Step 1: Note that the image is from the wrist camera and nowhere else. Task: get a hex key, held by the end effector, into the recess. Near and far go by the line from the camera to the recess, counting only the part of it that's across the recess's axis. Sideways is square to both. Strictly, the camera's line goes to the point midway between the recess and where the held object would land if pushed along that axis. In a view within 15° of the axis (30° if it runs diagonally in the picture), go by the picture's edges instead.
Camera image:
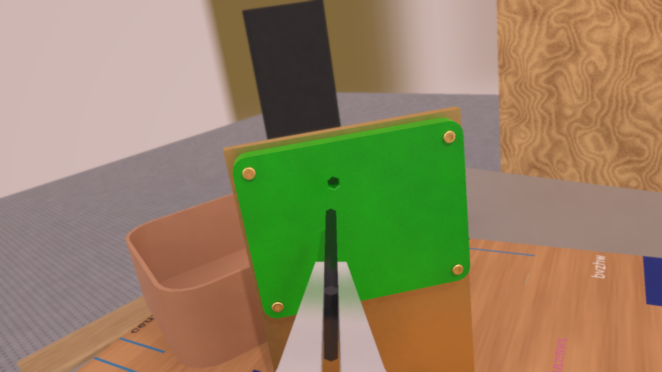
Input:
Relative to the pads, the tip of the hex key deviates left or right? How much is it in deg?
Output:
0 deg
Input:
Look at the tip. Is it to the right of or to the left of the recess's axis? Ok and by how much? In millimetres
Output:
4.8 mm left
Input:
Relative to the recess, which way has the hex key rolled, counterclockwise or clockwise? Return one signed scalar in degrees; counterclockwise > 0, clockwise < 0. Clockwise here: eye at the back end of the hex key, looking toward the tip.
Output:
-8
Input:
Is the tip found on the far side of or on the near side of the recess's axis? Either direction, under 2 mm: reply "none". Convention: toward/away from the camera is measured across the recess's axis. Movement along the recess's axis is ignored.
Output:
far side
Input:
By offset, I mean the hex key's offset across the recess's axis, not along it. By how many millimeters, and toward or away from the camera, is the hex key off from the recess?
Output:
5.0 mm away from the camera.
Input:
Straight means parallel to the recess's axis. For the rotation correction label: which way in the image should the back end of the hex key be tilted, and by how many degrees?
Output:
Right, 8°
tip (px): (331, 213)
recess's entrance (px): (333, 183)
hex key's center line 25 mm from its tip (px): (331, 249)
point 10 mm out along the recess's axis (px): (338, 193)
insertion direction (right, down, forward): [-0.14, -0.32, 0.94]
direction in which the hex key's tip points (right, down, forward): [0.00, -0.36, 0.93]
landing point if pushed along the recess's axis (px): (326, 200)
